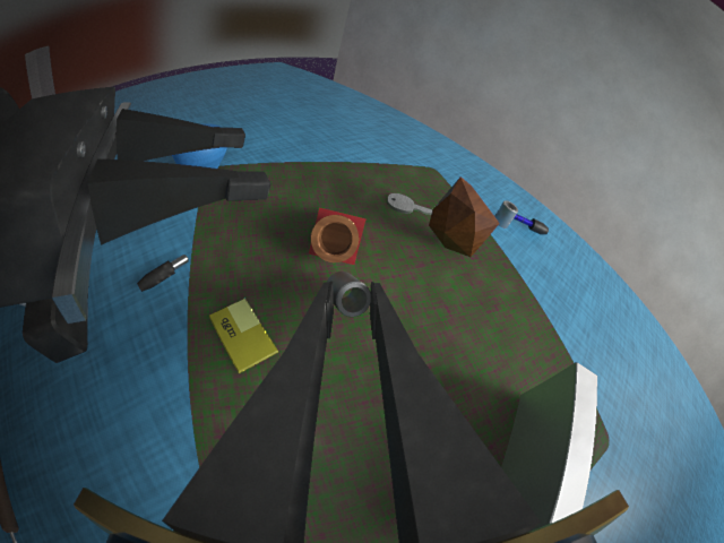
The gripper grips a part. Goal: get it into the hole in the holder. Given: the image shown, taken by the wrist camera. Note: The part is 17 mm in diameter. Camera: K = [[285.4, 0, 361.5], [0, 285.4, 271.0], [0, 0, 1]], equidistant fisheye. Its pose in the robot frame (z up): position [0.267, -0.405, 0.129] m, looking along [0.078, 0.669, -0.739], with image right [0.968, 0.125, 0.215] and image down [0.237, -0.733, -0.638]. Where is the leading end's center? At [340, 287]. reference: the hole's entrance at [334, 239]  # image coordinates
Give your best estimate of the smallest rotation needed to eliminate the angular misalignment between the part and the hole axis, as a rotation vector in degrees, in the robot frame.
[3, -11, -15]
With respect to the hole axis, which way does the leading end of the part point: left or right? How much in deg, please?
Left, 18.7°
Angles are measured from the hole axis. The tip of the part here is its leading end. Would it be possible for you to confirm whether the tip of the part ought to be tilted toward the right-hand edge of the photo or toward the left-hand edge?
It ought to be tilted toward the right-hand edge.
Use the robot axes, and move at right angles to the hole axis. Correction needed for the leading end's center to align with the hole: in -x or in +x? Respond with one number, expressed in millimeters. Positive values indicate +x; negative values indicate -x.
-9.3
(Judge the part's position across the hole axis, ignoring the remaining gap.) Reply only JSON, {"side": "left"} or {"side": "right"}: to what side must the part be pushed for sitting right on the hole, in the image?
{"side": "left"}
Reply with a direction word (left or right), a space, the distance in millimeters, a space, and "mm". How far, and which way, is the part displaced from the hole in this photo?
right 3.4 mm
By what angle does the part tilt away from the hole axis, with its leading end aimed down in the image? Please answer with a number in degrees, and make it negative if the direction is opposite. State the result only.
-2.0
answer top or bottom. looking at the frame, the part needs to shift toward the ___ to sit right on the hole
top
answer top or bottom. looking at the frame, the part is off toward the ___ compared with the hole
bottom
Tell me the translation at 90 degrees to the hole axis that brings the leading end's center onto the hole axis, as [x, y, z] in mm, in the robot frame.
[-9.3, 13.7, 18.0]
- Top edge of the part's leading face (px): [340, 271]
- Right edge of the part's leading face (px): [356, 285]
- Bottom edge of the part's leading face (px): [341, 302]
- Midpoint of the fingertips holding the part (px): [351, 298]
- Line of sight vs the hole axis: 5.9°
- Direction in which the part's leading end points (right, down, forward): [-0.35, -0.22, 0.91]
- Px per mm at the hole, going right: 1.8
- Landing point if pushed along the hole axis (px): [341, 282]
